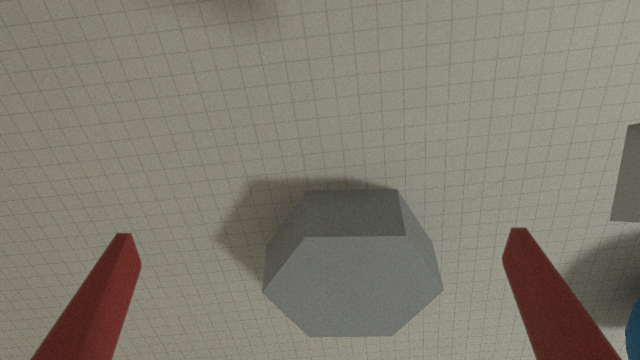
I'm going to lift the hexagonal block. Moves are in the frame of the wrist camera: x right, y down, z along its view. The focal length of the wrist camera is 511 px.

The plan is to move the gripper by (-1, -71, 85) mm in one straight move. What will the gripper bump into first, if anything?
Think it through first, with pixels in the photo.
Path of the gripper's tip: (321, 245) to (318, 47)
Height above the table: 77 mm to -33 mm
After 78 mm, a finger hits the table at (447, 97).
Answer: The table

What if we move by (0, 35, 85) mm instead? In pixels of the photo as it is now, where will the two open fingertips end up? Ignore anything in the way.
(210, 305) and (430, 302)

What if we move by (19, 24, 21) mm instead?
(228, 321) and (544, 317)

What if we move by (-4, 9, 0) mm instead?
(119, 284) and (489, 279)

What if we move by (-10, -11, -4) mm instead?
(90, 202) and (471, 196)

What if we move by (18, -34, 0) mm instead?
(211, 108) and (581, 103)

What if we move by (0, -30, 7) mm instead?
(146, 130) and (496, 125)

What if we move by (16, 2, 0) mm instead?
(203, 256) and (573, 251)
